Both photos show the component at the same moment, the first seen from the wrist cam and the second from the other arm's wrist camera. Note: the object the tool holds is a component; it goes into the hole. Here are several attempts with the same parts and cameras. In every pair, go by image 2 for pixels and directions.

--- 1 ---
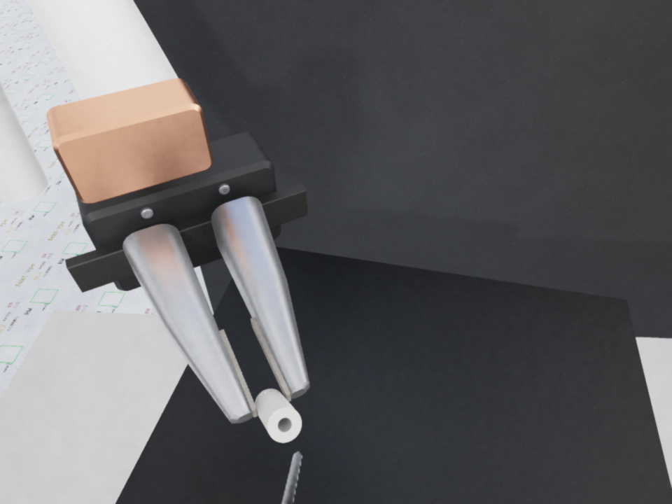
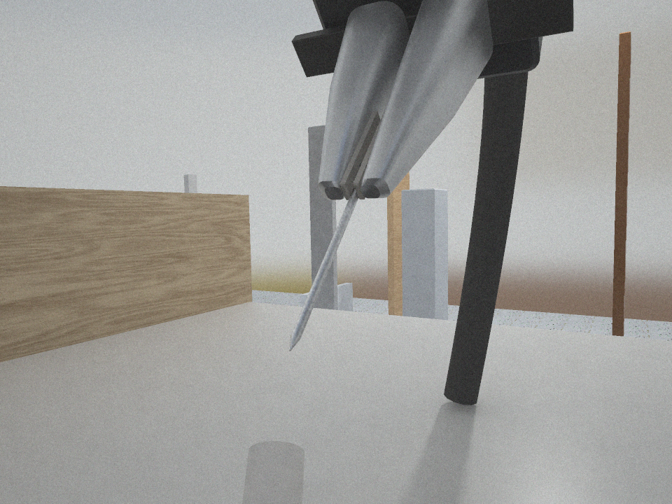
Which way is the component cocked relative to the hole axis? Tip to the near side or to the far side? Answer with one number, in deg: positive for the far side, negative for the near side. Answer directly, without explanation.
6
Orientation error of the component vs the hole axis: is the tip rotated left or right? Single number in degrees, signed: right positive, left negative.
-17
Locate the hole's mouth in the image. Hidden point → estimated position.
(276, 452)
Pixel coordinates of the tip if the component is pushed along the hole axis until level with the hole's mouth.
(282, 452)
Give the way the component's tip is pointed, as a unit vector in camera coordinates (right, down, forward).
[-0.31, 0.75, -0.58]
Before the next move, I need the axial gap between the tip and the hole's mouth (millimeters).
23 mm

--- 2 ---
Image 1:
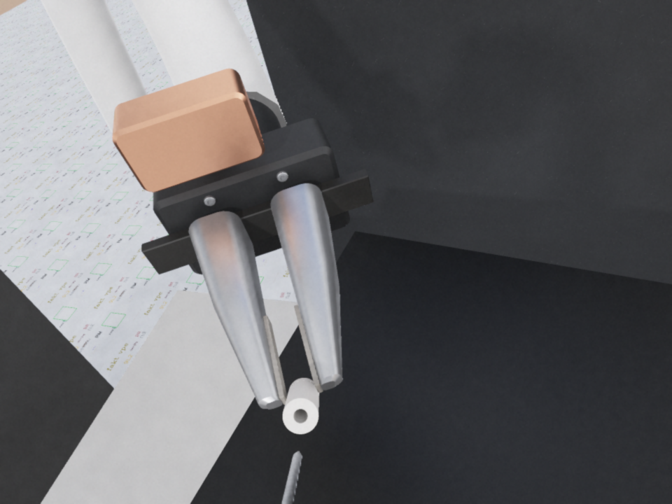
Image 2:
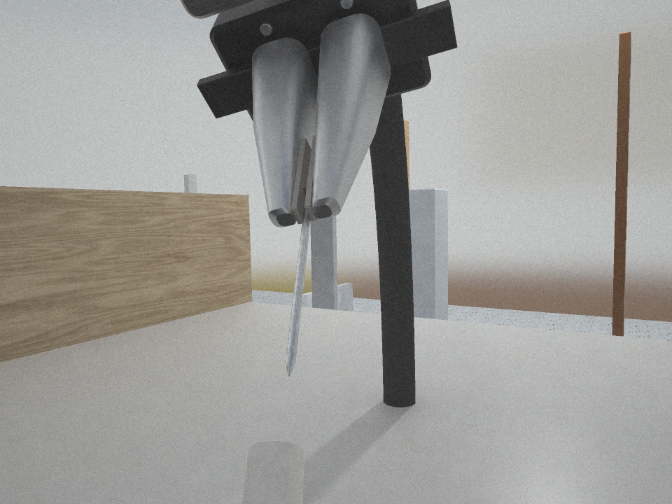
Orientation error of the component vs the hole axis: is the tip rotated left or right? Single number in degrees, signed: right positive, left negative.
-2
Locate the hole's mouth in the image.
(276, 452)
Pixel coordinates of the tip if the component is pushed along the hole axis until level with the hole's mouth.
(282, 459)
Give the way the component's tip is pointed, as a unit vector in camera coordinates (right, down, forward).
[-0.04, 0.74, -0.67]
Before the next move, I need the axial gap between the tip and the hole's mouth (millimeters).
19 mm

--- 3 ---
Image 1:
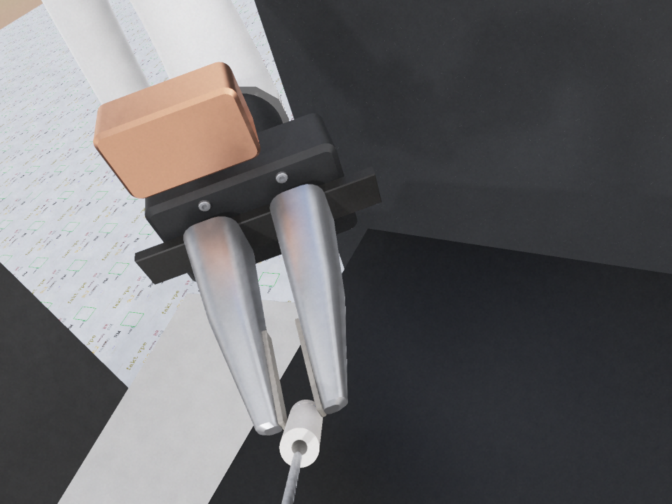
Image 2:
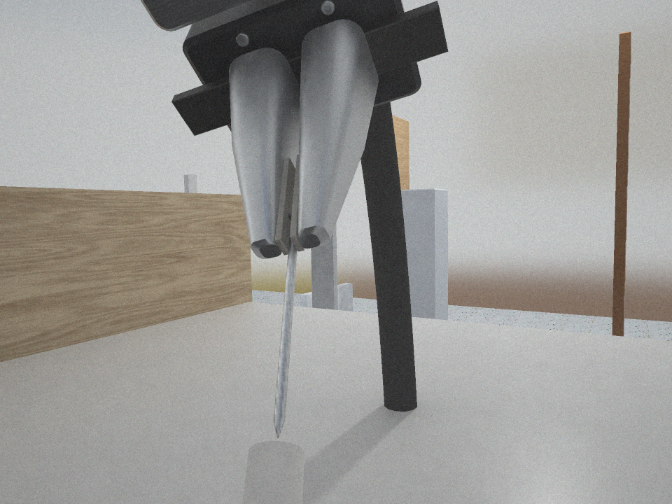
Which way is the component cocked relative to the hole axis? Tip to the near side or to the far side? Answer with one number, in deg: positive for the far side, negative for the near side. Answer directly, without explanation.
0
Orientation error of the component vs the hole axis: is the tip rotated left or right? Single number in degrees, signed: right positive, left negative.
0
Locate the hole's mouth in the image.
(276, 452)
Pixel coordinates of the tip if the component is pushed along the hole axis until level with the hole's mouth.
(276, 452)
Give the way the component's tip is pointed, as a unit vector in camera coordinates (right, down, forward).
[0.00, 0.74, -0.67]
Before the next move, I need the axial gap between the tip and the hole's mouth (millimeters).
3 mm

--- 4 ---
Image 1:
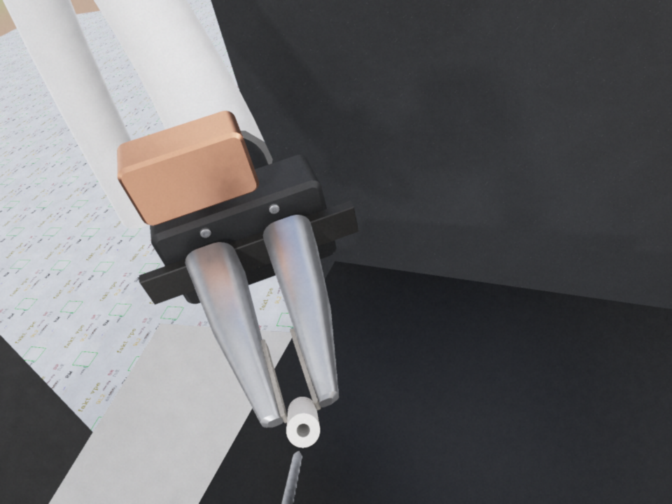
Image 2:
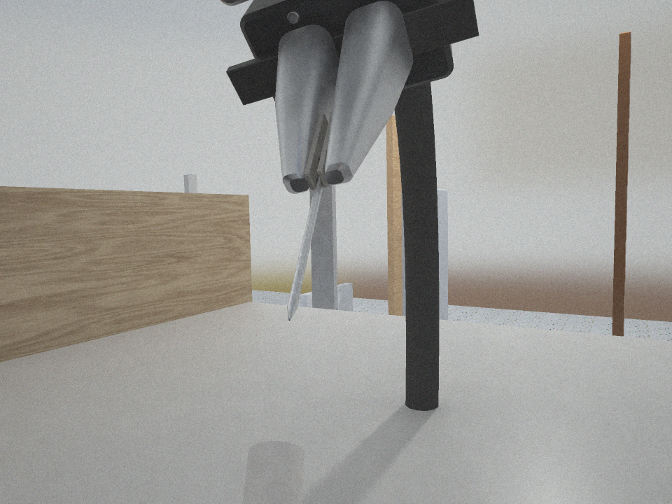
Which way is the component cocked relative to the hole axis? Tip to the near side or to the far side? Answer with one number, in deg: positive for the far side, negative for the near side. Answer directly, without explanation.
-2
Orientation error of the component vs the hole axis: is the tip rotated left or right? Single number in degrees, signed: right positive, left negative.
-7
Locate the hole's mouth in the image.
(276, 452)
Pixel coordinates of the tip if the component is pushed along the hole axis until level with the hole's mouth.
(279, 446)
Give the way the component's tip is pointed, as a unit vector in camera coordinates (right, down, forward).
[-0.11, 0.71, -0.70]
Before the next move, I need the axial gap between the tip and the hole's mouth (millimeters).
30 mm

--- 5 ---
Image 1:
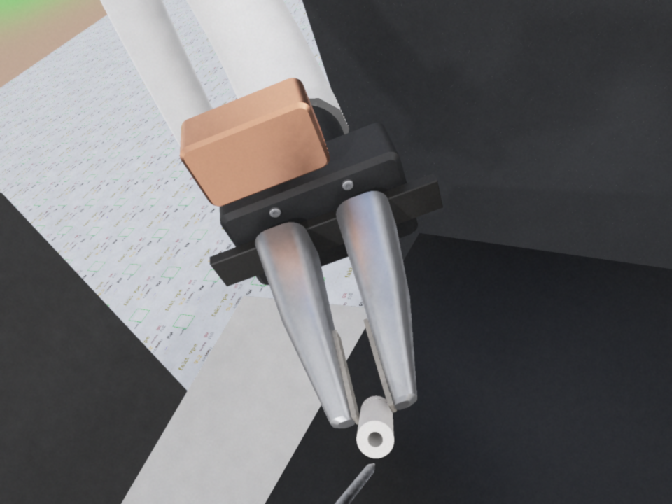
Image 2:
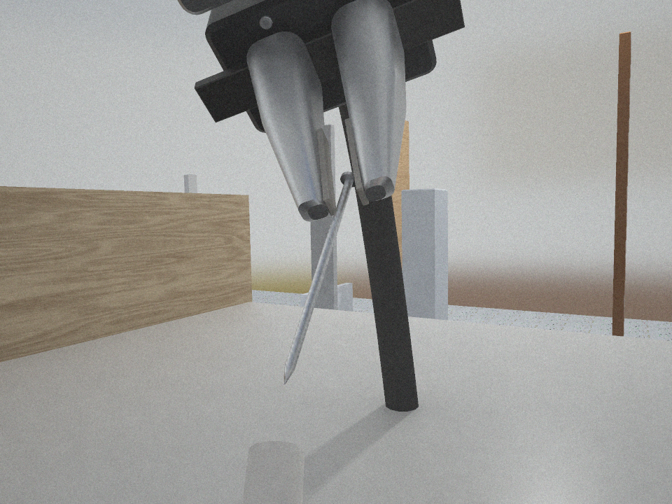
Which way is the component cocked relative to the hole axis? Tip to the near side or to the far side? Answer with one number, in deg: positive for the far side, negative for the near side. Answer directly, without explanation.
9
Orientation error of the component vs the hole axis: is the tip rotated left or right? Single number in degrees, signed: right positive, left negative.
-13
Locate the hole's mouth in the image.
(276, 452)
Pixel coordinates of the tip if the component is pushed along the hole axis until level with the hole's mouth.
(279, 453)
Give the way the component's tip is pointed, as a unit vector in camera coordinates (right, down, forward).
[-0.24, 0.79, -0.56]
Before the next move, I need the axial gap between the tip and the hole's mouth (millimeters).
15 mm
